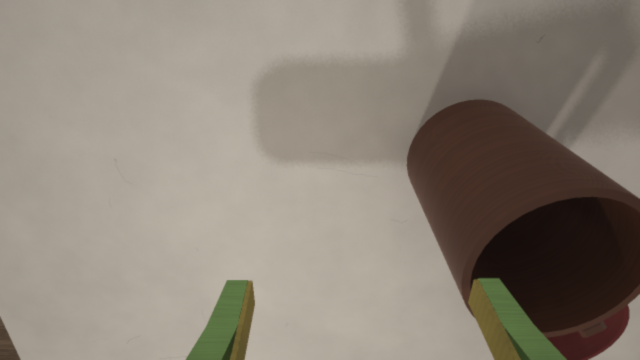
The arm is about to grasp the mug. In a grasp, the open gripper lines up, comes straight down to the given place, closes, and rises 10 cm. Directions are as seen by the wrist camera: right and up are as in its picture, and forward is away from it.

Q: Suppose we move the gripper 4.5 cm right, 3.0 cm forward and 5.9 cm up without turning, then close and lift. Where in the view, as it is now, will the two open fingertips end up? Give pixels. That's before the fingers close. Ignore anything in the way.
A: [378, 122] and [552, 121]

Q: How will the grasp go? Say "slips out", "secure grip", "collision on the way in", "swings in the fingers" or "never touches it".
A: never touches it

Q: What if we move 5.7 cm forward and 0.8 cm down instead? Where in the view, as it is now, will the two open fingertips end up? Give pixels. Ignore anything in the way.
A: [274, 273] and [422, 273]

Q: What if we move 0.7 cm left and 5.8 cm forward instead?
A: [260, 255] and [407, 255]

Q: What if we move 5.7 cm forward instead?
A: [275, 256] and [422, 255]

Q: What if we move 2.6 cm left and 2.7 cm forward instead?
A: [198, 271] and [376, 270]
